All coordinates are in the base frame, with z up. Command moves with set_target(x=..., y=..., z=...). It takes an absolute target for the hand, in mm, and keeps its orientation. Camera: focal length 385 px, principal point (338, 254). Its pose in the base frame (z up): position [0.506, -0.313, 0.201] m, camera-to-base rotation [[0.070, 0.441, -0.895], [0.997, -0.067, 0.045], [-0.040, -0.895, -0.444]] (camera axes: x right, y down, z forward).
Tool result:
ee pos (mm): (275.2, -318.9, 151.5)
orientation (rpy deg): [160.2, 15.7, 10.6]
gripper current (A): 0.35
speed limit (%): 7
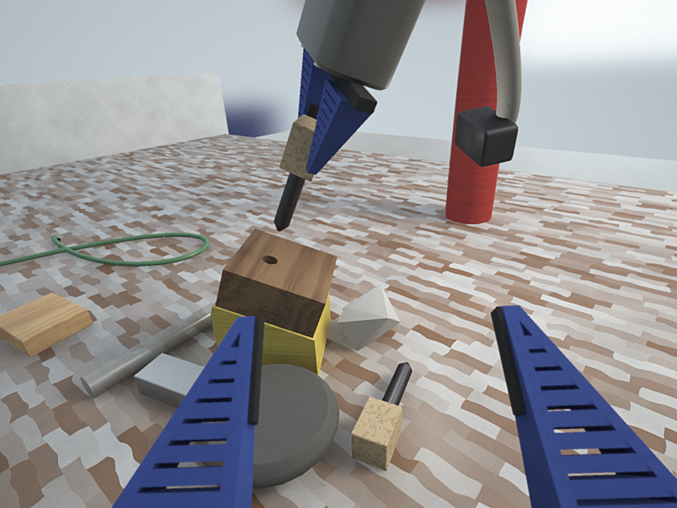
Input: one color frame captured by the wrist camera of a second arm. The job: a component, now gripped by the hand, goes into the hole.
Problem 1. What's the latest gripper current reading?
0.35 A
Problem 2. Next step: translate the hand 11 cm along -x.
set_target(x=165.2, y=-318.9, z=151.5)
